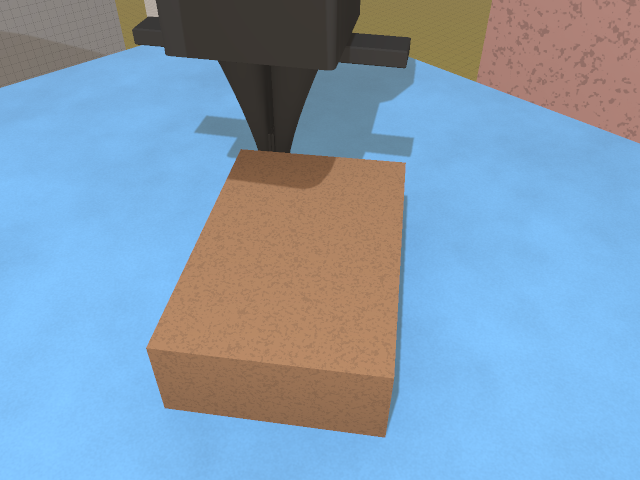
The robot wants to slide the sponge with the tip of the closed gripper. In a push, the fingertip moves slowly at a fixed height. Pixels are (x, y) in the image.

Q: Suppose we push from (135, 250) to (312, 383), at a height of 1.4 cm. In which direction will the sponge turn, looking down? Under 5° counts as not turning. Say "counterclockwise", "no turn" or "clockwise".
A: counterclockwise
